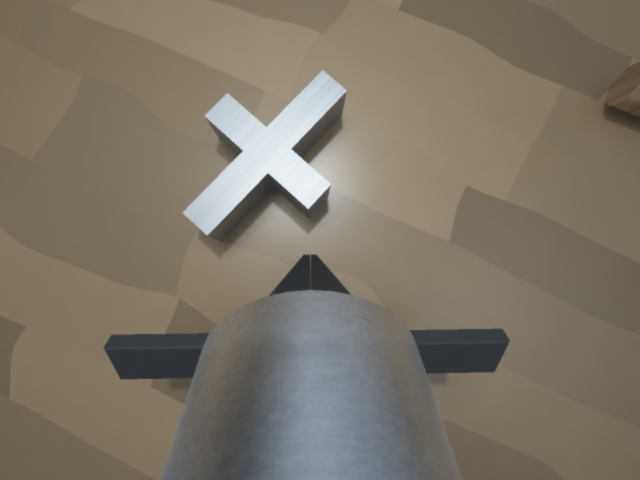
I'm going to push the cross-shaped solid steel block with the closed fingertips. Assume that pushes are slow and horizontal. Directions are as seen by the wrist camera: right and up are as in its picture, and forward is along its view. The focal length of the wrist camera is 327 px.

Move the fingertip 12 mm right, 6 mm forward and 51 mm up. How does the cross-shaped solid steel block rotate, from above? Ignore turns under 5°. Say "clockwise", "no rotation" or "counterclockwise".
counterclockwise
